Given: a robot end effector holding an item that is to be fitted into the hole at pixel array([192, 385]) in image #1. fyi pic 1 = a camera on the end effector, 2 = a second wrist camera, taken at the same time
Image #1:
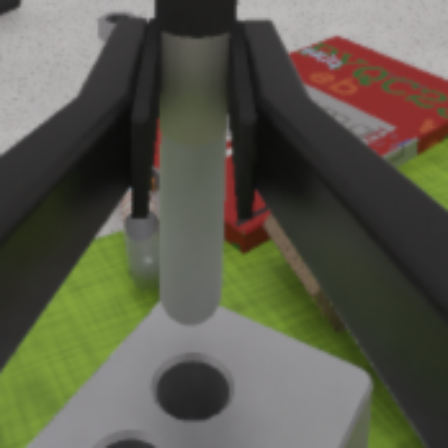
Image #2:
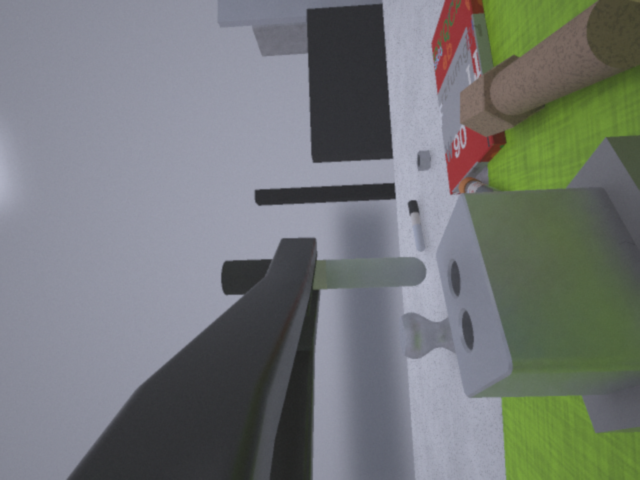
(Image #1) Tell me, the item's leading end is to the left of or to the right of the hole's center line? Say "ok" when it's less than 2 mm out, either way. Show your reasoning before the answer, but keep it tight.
Tip at (190, 316), hole at (192, 385)
Gap along the axis ≈ 6.2 mm
Pushed straight in, it lands at (189, 354)
Its miss has a component of 3.7 px left
Scale that way ≈ 7.5 px/mm
Offset = 3.7 / 7.5 = 0.5 mm
Answer: ok
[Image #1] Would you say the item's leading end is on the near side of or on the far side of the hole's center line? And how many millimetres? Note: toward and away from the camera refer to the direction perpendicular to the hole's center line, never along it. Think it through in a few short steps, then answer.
Image #1: tip at (190, 316), hole at (192, 385)
Image #2: tip at (425, 271), hole at (453, 278)
Let g be the gap along the axis, d the offset away from image #1's camera, and s the offset to the right in image #1
s ≈ -0.5 mm
In image #1 it looks 8.0 mm out along the axis: 0.71 g + 0.71 d = 8.0
In image #2 it looks 7.3 mm out along the axis: 0.96 g + 0.24 d - 0.16 s = 7.3
Solving: g = 6.3 mm, d = 5.0 mm
Answer: far side, 5.0 mm
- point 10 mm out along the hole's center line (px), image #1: (193, 320)
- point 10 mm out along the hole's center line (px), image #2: (416, 280)
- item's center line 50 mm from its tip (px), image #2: (251, 276)
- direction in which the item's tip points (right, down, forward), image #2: [1.00, -0.04, -0.04]
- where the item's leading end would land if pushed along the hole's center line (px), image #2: (448, 270)
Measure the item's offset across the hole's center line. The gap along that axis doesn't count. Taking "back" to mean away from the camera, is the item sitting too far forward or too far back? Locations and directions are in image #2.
too far back
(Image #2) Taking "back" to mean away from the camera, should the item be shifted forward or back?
forward
